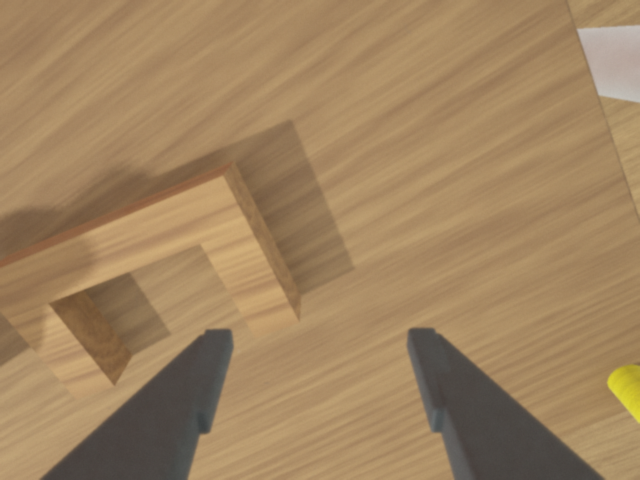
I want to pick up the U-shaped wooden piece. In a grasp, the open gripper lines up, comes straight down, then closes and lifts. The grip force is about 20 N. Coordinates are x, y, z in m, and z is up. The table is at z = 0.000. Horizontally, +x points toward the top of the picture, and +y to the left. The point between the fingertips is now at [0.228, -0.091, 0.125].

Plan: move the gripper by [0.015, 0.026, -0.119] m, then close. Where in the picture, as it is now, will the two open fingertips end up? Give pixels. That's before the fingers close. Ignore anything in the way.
[223, 167] and [314, 166]

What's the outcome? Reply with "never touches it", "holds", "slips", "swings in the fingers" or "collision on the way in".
collision on the way in
